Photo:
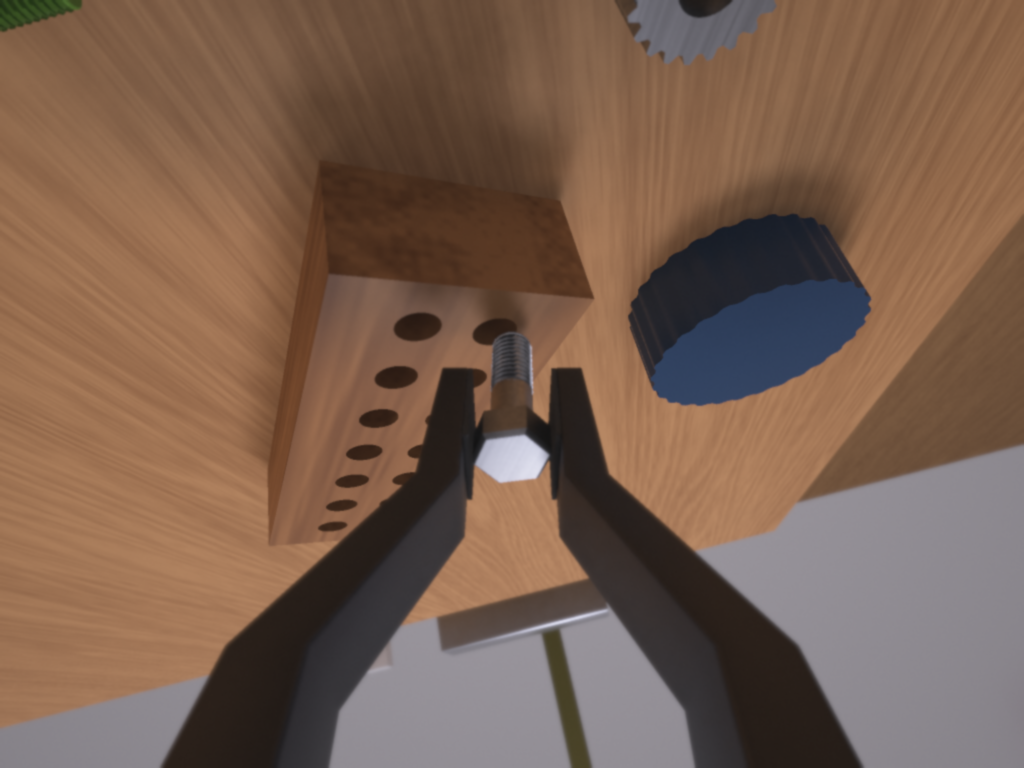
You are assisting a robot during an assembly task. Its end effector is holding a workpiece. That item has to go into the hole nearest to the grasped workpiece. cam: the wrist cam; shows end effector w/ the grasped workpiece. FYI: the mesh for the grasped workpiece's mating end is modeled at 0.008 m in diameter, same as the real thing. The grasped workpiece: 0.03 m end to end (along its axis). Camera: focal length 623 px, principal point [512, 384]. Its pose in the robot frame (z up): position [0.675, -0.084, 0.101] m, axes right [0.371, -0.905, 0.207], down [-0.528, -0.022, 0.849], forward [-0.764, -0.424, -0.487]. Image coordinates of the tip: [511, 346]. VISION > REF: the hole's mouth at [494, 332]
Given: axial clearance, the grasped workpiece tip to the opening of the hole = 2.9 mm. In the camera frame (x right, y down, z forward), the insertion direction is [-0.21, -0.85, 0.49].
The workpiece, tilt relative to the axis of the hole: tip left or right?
right
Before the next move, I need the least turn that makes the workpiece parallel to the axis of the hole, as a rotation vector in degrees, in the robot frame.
[18, -13, 0]
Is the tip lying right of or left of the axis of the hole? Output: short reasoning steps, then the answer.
Tip at [511, 346], hole at [494, 332]
Gap along the axis ≈ 2.9 mm
Pushed straight in, it lands at [508, 334]
Its miss has a component of 13.1 px right
Scale that way ≈ 4.92 px/mm
Offset = 13.1 / 4.92 = 2.7 mm
=> right
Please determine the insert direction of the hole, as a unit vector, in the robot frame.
[0.00, 0.00, -1.00]
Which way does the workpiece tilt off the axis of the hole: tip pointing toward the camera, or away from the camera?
away
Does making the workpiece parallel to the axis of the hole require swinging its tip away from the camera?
no
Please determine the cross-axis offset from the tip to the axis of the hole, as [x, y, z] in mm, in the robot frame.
[0.6, 3.4, 0.0]
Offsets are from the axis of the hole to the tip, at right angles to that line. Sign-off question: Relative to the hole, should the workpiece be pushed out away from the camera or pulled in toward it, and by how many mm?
In toward the camera, 2.1 mm
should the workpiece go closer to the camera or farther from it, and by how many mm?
closer to the camera, 2.1 mm
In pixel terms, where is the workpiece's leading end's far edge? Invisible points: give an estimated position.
[514, 360]
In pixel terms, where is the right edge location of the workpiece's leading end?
[530, 343]
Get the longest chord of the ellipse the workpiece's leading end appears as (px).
38 px
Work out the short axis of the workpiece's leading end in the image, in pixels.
30 px
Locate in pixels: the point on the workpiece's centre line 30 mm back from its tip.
[511, 458]
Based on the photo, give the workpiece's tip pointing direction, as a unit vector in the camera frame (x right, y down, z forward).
[0.00, -0.67, 0.75]
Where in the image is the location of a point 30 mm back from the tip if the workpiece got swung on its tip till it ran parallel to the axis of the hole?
[546, 483]
